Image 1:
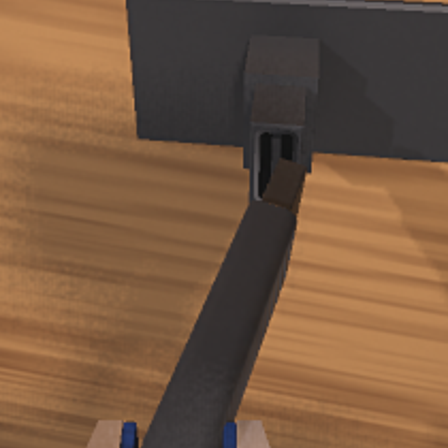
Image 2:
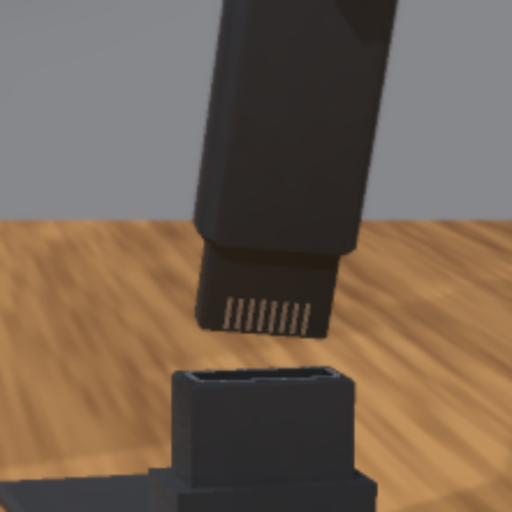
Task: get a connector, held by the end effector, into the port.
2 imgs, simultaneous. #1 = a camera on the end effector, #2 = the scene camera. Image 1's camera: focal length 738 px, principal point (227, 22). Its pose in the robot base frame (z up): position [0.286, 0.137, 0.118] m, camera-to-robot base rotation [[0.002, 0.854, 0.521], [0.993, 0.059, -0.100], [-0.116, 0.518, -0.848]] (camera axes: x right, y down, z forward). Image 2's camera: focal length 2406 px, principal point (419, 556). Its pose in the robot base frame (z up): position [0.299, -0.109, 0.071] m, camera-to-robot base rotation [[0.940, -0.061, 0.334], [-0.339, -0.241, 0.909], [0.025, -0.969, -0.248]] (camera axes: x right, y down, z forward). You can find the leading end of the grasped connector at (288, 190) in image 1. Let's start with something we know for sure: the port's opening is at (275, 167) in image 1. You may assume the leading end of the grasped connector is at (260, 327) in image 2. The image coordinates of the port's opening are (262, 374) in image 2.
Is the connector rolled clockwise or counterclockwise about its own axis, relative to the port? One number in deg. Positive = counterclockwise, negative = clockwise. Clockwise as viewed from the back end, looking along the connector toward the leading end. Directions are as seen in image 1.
-6

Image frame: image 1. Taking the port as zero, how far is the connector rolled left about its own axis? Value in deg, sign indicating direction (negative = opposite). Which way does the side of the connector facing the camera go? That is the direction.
-6

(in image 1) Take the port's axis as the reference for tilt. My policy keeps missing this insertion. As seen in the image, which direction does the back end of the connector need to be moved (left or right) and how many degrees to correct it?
Right, 14 degrees

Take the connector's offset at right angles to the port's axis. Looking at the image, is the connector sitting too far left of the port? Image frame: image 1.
No

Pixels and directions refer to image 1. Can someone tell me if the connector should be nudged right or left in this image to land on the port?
It should be nudged left.
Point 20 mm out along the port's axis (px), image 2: (264, 185)
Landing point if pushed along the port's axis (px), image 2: (260, 370)

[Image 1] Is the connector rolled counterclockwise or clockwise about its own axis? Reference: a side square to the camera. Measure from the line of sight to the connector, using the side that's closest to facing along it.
Counterclockwise
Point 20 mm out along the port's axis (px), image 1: (266, 263)
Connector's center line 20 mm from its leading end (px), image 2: (287, 147)
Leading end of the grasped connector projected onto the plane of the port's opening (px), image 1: (289, 170)
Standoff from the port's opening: 5 mm

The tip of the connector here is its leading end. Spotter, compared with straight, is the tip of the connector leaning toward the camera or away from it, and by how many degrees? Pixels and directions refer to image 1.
Toward the camera, 4°

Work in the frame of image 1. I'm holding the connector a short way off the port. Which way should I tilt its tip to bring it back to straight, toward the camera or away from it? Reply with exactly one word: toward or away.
away
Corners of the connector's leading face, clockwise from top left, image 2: (192, 313), (319, 323), (327, 340), (199, 330)

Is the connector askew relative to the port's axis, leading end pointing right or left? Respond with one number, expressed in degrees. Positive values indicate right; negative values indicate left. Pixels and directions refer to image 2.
-8

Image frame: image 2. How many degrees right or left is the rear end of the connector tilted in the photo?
8° right.
